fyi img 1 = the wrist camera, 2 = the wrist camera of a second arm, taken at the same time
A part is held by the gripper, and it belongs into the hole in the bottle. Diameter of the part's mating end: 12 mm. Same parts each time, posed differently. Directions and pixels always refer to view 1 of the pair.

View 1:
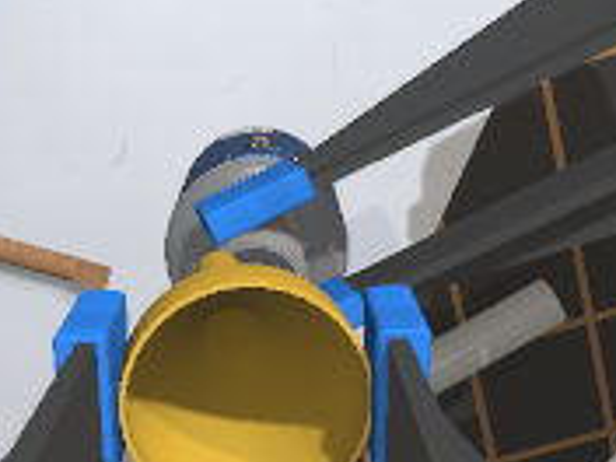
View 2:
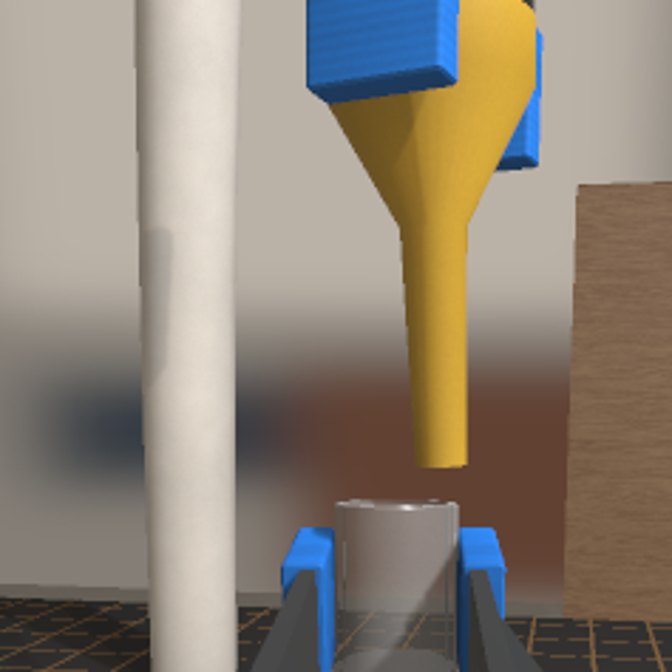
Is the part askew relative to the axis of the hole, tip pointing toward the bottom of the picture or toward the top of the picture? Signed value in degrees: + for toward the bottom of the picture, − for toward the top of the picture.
0
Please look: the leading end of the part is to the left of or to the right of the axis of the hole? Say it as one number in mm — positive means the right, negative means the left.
-7.4
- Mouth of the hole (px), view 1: (254, 293)
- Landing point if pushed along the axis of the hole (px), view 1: (219, 266)
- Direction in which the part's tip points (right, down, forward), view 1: [-0.08, -0.33, 0.94]
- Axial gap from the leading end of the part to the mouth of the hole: 6.9 mm

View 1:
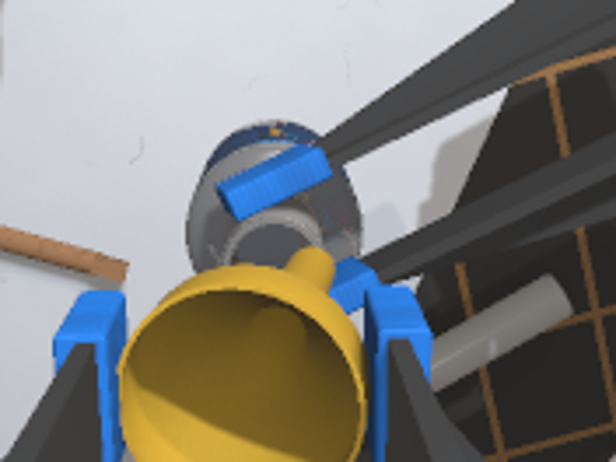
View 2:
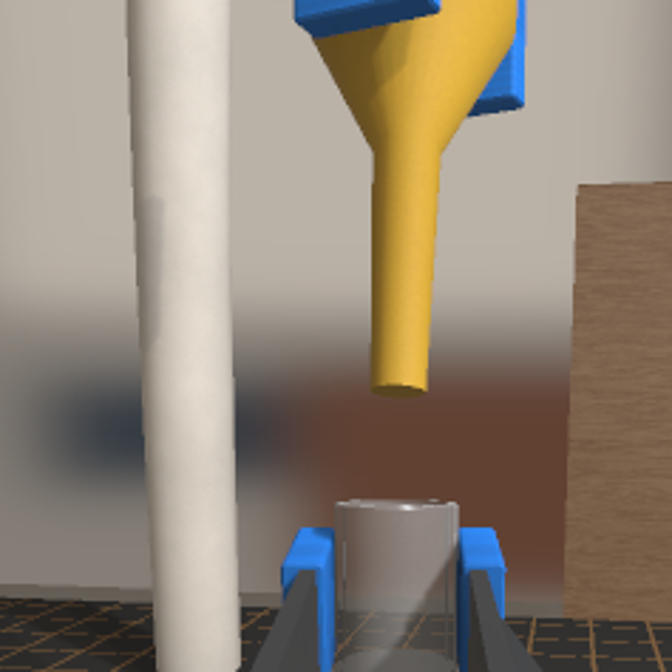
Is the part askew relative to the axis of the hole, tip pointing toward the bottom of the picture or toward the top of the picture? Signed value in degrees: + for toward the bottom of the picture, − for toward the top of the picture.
-2
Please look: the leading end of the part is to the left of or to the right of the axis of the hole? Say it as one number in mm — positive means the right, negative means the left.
7.6
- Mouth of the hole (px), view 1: (273, 267)
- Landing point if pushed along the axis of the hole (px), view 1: (308, 249)
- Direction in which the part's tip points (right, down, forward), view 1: [0.19, -0.35, 0.92]
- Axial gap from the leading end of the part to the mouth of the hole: 19.5 mm

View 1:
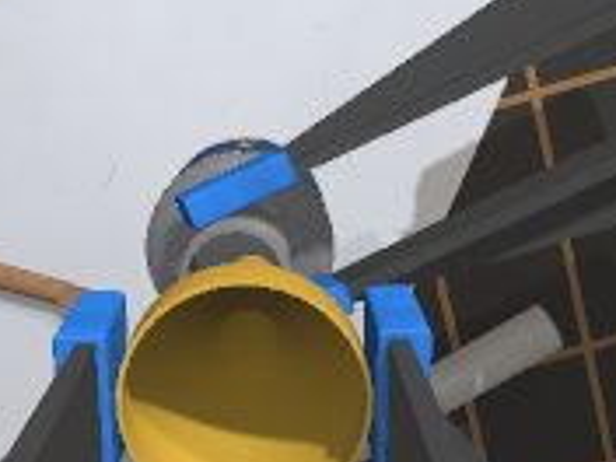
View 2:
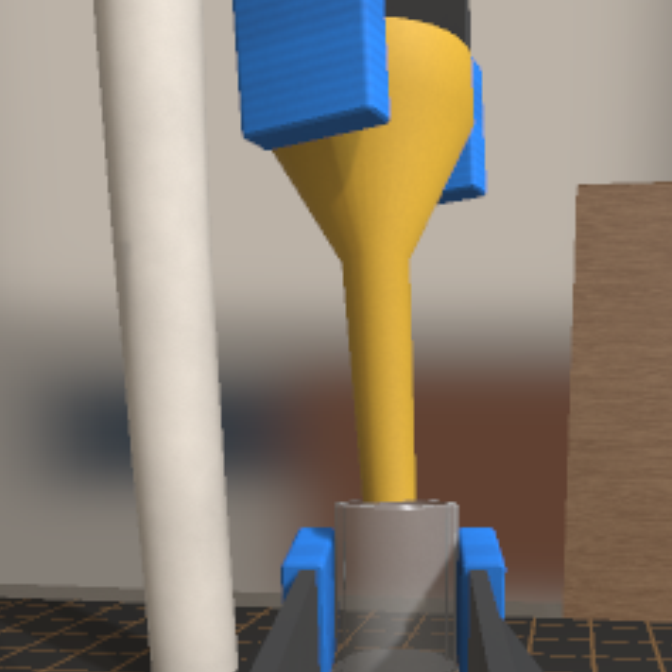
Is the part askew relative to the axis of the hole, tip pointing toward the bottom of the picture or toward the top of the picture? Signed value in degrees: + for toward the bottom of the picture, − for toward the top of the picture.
-3
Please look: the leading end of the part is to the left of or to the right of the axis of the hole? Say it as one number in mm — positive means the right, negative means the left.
3.4
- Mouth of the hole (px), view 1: (234, 279)
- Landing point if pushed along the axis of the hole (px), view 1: (251, 277)
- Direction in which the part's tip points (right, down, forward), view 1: [0.02, -0.32, 0.95]
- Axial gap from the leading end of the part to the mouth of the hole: 0.4 mm
